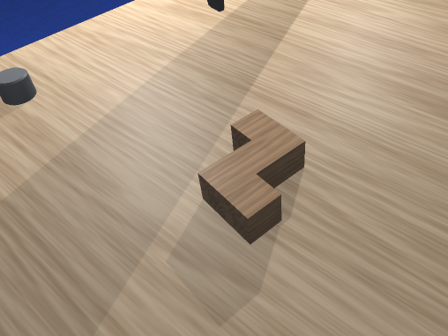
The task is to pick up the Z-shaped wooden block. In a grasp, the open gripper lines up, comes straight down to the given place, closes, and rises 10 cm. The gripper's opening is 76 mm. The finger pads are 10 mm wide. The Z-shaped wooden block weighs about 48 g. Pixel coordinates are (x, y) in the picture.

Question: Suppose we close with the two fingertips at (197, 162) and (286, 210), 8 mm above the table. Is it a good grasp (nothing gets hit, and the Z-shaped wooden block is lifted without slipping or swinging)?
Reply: Yes.
